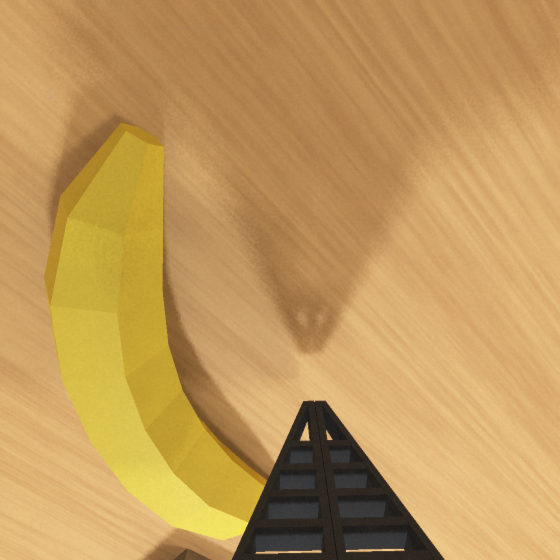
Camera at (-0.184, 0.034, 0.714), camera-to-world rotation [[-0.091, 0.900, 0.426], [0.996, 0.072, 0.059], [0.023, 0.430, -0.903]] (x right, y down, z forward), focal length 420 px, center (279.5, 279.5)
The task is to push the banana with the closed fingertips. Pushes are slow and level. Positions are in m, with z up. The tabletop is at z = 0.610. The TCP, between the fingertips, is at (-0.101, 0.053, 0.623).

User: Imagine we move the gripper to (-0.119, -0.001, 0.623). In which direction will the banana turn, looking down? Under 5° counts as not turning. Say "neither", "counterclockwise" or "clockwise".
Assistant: counterclockwise

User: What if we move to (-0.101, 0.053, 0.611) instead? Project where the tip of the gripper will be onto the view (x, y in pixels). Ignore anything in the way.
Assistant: (310, 380)
